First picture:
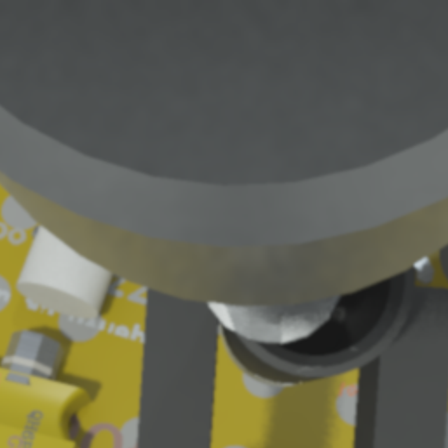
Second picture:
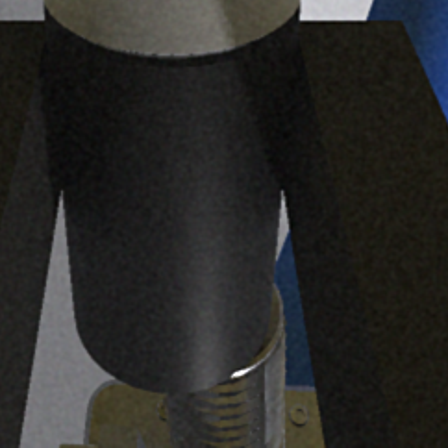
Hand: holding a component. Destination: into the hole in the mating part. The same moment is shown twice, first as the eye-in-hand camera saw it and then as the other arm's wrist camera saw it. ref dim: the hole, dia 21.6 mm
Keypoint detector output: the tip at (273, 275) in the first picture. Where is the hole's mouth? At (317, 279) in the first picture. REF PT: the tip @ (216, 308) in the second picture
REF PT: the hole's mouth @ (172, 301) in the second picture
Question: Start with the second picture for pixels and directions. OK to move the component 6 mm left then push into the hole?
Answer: No. Swing the component's back end 4° left and 5° closer to the camera, pivoting on its tip. Then make that move, and slide it straight in.
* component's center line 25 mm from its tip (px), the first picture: (270, 220)
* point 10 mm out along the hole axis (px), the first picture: (326, 268)
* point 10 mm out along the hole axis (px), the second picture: (172, 345)
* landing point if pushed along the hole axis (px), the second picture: (216, 302)
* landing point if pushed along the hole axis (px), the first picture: (273, 276)
